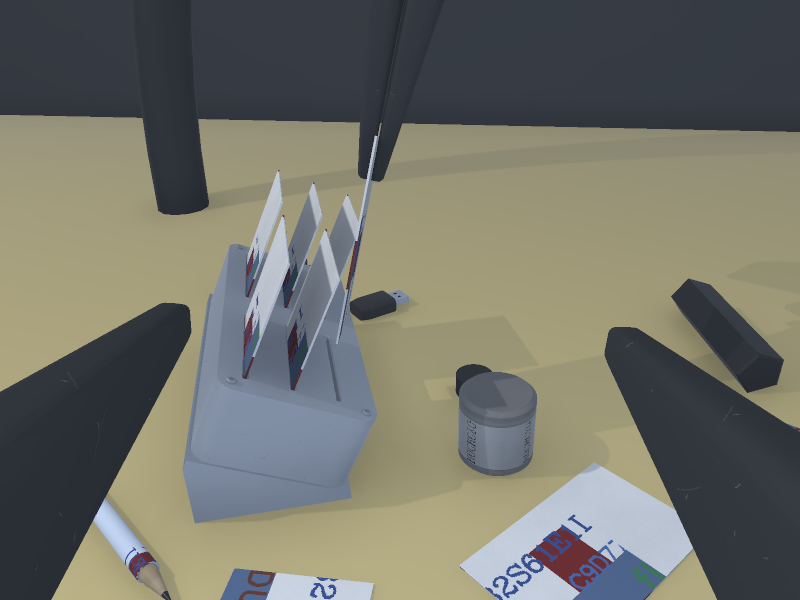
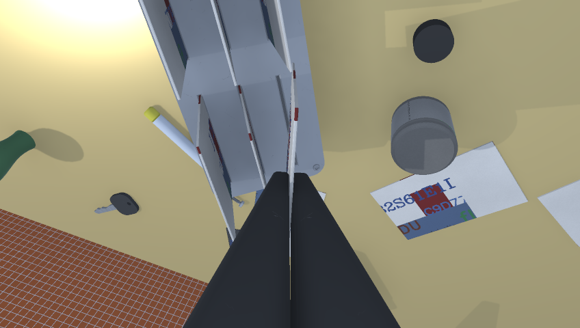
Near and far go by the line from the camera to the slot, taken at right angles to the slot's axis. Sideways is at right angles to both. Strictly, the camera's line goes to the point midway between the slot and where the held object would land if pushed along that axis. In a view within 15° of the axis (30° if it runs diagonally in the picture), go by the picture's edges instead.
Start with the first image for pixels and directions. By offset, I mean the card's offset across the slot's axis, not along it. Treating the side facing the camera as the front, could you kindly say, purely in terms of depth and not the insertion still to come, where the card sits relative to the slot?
Behind it

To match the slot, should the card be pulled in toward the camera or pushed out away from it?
Pulled in

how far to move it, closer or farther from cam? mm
closer, 9.6 mm

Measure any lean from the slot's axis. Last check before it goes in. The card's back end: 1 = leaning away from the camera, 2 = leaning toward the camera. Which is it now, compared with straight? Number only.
1

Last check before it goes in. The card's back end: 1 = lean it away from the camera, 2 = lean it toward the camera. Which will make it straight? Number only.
2

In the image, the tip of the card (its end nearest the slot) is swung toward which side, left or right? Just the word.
right

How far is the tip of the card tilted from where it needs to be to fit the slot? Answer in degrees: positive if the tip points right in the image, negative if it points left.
+12°

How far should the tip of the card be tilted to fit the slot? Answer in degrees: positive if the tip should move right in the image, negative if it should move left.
-12°

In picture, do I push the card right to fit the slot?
Yes

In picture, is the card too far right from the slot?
No
